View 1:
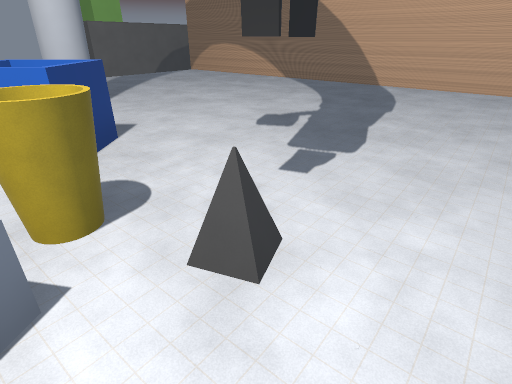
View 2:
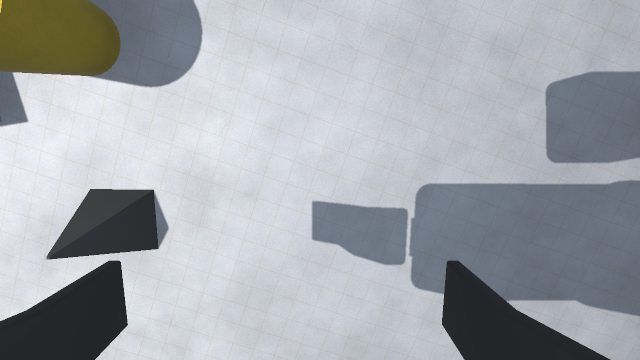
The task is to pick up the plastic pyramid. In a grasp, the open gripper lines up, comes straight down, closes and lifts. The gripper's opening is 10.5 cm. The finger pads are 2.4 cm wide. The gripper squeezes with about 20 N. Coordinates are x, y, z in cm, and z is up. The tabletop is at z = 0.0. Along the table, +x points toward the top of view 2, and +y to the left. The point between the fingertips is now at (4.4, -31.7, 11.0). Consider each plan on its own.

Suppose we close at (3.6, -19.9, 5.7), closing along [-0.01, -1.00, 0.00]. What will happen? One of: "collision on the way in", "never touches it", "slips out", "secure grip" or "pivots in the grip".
secure grip

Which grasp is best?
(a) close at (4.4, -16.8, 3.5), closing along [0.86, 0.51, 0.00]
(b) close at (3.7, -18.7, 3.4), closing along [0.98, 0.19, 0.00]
(b)

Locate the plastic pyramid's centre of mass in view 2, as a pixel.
(109, 227)
